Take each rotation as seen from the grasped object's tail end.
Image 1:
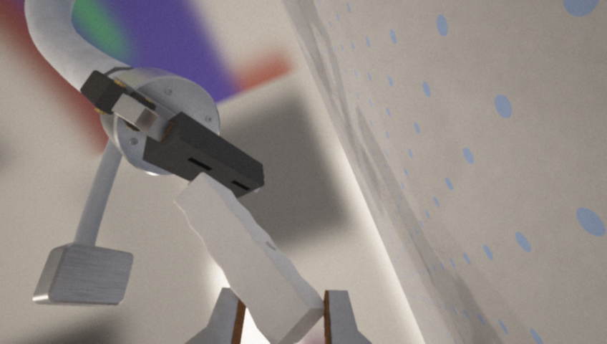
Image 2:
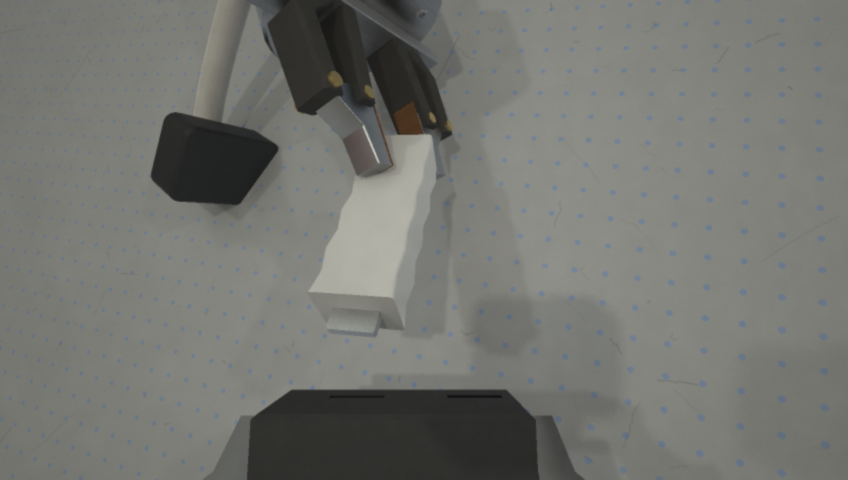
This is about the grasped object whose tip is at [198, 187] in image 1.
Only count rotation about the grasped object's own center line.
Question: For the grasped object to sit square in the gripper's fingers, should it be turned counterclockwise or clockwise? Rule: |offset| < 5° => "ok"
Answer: Clockwise
